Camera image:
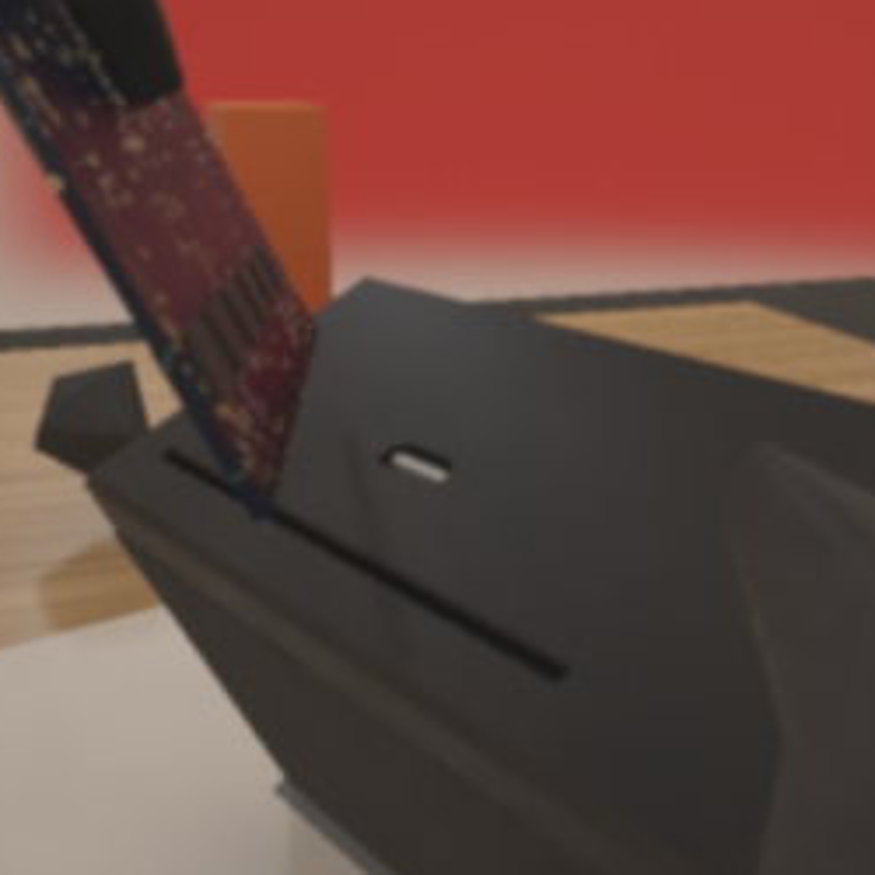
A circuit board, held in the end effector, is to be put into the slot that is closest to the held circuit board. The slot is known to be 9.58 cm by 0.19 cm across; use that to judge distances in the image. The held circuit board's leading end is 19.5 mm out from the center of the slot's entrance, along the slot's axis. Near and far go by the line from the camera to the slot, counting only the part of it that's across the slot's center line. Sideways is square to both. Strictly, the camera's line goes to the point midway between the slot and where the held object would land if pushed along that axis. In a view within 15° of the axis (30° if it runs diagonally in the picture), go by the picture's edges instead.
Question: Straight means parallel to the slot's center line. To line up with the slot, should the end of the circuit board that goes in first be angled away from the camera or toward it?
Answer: away
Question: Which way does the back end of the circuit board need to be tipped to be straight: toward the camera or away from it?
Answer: The back end needs to be tipped toward the camera.
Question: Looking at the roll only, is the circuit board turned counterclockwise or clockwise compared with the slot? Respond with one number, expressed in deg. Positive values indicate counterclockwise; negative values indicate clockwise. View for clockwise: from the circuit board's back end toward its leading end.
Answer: -29
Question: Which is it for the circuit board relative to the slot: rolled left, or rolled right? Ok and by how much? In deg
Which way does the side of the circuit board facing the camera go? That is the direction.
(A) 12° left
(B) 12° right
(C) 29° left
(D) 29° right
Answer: C
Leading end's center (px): (296, 399)
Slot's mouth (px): (322, 539)
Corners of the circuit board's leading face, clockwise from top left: (309, 339), (318, 334), (273, 508), (257, 516)
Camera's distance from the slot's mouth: 16.6 cm
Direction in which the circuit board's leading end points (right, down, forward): [0.44, 0.85, 0.30]
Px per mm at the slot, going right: 7.8
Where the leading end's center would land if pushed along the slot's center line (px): (361, 518)
